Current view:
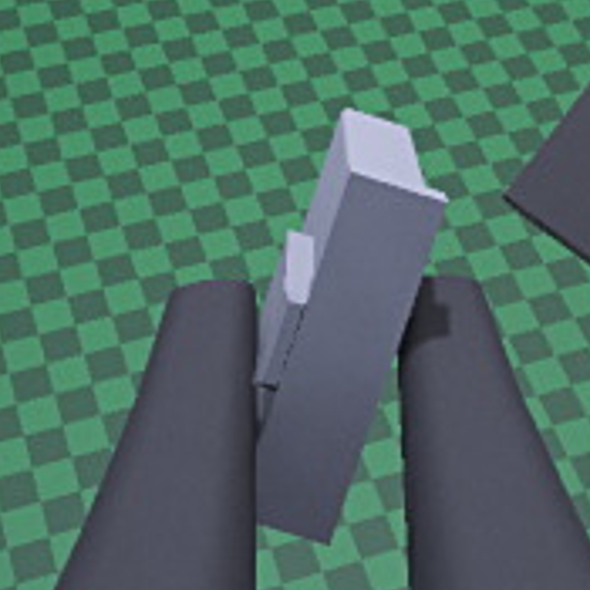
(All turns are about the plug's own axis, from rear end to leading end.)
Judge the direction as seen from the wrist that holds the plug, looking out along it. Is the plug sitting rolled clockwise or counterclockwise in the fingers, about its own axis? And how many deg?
clockwise, 19°
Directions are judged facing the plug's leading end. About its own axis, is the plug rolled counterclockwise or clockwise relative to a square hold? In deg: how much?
counterclockwise, 19°
